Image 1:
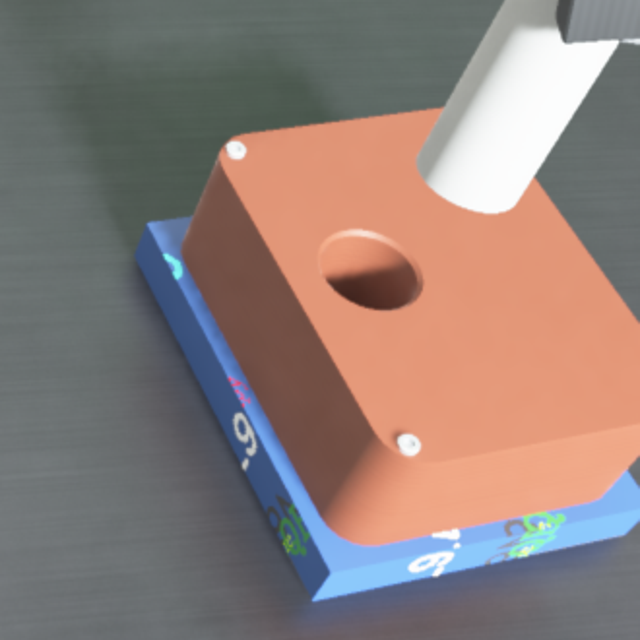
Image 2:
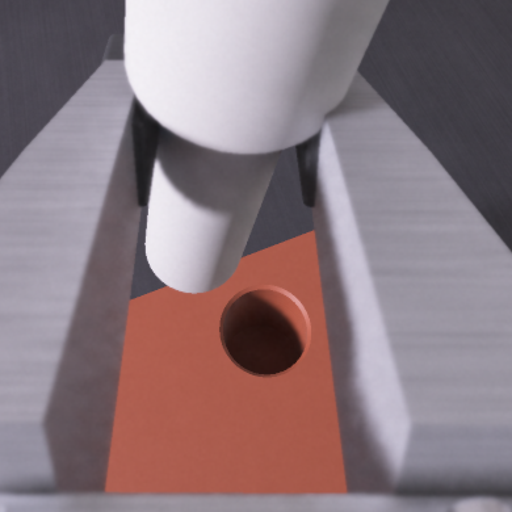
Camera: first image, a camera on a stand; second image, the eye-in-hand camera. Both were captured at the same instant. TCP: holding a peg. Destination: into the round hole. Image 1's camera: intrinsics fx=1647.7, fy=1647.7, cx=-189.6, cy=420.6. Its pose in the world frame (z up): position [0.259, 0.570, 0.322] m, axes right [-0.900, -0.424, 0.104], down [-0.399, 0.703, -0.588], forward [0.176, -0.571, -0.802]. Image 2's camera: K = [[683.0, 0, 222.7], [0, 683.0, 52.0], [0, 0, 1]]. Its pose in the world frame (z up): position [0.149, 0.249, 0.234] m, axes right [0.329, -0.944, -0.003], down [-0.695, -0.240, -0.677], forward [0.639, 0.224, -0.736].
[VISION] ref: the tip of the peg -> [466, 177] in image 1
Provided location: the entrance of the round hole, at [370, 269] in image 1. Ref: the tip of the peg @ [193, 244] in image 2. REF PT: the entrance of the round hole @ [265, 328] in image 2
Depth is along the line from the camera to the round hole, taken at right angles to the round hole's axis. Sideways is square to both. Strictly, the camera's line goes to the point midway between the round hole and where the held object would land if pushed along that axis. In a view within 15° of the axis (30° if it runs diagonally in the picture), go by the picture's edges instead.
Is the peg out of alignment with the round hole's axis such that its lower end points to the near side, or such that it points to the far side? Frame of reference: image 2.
far side

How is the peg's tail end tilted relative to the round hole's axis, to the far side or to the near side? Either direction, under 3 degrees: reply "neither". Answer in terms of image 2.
near side
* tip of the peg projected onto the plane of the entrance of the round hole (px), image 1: [376, 327]
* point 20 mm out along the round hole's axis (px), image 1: [403, 212]
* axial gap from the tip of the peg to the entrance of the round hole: 49.6 mm
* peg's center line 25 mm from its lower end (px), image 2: [205, 194]
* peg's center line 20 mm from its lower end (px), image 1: [513, 100]

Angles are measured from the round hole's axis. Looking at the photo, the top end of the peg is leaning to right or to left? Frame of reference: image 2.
right

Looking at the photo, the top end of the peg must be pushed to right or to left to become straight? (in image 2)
left
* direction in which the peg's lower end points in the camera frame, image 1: [-0.18, 0.67, 0.71]
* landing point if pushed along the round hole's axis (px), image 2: [199, 327]

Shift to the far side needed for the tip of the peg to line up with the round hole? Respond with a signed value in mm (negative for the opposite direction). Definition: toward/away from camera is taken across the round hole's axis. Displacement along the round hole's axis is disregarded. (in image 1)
16.6

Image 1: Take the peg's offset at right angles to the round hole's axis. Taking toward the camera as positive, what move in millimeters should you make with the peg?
-16.6 mm

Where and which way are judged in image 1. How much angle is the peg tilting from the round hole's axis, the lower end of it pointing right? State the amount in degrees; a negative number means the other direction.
0

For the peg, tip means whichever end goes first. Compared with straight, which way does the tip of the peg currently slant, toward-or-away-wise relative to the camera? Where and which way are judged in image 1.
Toward the camera

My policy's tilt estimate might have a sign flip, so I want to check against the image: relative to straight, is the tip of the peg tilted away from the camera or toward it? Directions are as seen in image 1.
The tip is tilted toward the camera.
